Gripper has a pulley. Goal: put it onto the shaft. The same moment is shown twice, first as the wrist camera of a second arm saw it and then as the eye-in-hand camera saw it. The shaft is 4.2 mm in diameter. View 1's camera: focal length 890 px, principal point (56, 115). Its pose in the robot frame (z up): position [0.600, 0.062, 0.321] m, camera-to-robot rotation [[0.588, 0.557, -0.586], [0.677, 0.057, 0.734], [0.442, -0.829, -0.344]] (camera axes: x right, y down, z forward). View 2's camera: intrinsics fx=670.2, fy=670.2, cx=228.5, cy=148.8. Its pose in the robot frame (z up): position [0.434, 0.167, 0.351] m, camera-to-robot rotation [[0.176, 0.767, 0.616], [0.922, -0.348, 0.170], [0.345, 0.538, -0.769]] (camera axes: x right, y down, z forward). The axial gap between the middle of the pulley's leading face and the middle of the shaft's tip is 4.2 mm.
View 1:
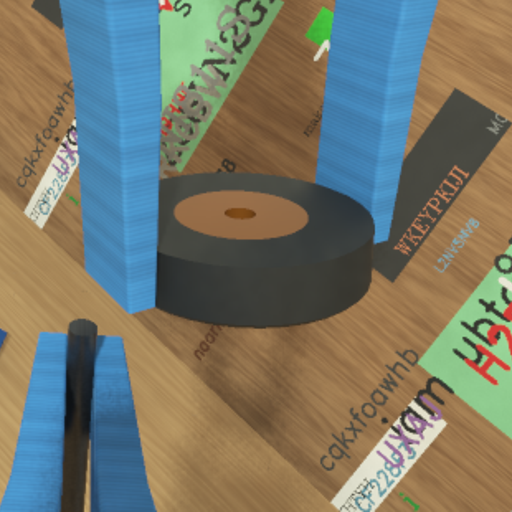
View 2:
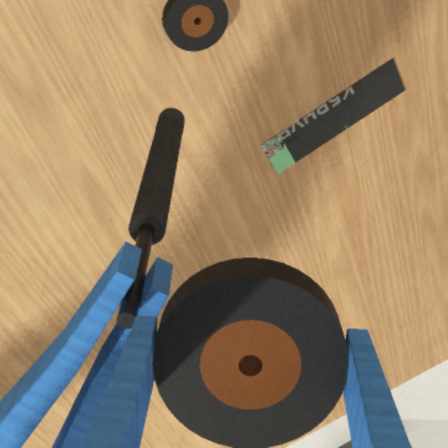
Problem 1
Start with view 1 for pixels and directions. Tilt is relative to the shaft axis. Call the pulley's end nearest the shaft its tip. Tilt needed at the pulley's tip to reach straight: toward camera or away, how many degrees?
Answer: Away, 5°
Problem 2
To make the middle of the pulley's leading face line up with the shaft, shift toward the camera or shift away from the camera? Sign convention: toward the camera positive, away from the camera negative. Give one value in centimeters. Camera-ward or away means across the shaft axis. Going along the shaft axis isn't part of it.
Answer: +1.44
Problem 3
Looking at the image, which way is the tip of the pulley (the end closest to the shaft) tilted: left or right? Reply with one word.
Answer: right
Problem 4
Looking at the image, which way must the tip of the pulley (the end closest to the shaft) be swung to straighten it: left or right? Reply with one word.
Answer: left
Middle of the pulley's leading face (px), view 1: (238, 269)
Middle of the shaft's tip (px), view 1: (82, 327)
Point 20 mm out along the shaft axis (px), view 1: (91, 200)
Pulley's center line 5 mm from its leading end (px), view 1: (239, 238)
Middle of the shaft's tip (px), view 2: (126, 320)
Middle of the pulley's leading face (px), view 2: (249, 340)
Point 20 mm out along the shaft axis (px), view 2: (111, 388)
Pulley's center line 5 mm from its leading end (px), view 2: (250, 354)
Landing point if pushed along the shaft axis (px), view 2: (249, 328)
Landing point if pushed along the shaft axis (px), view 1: (235, 293)
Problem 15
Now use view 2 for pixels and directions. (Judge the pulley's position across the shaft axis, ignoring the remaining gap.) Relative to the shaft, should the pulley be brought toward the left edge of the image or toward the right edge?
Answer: It should be brought toward the left edge.
